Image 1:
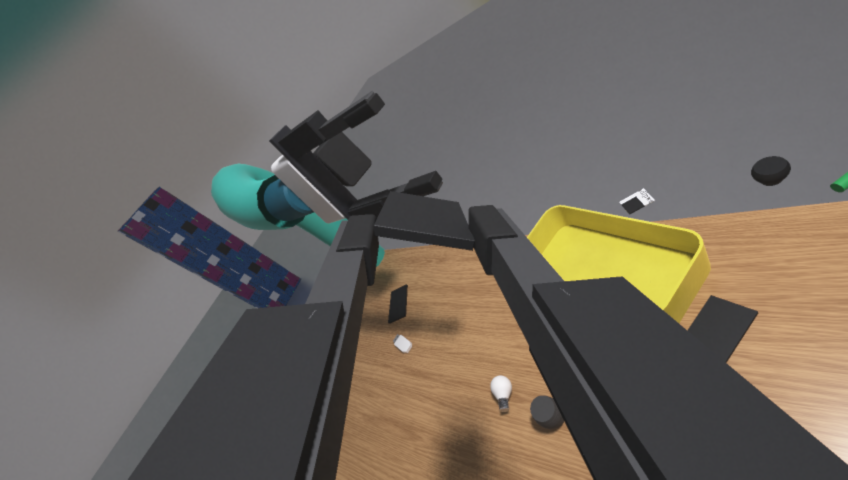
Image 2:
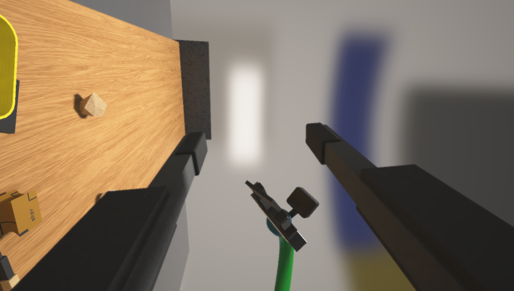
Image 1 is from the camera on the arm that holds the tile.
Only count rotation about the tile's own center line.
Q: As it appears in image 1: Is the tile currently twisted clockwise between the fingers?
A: yes
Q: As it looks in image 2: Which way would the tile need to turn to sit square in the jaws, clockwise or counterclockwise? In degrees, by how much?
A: clockwise, 13°
